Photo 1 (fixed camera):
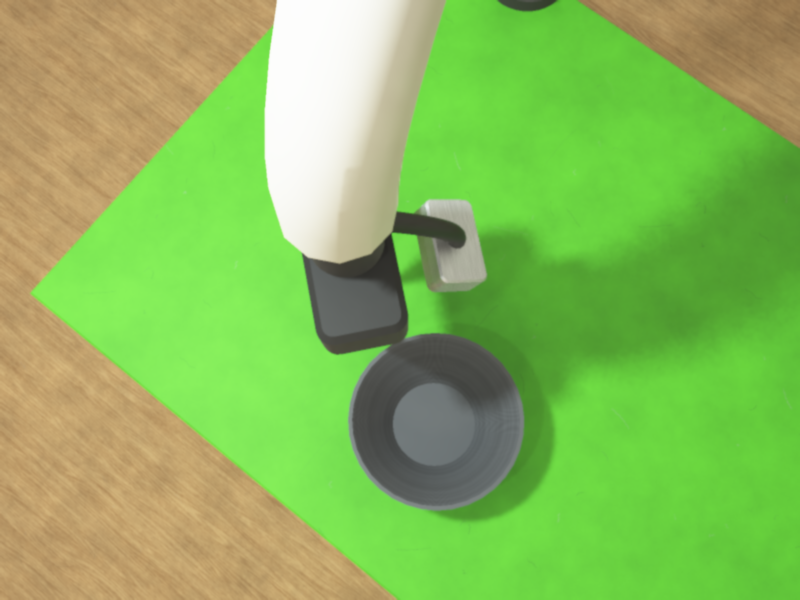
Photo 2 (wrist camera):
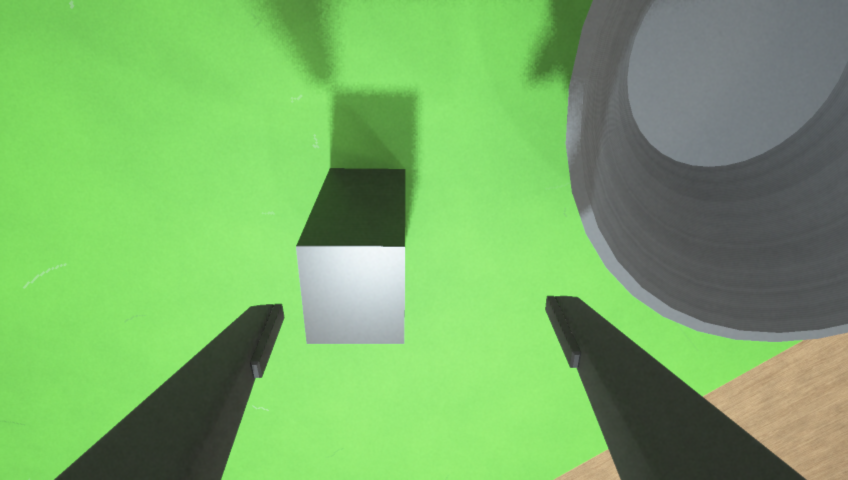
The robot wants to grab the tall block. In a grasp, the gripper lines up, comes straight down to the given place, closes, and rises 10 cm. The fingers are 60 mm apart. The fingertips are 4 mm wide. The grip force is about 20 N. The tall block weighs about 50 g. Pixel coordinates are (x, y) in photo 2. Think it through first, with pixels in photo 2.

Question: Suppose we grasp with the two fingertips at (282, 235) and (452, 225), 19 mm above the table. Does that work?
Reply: Way in: clear.
The fingers overlap it by 43 mm from their tips.
Width at the pads: 27 mm
Once gripped, the pads press on it head-on.
Weight: about 50 g
Center of mass: (362, 245), 1 mm horizontally from the middle of where it's gripped
The pads can hold that.
Answer: Yes.
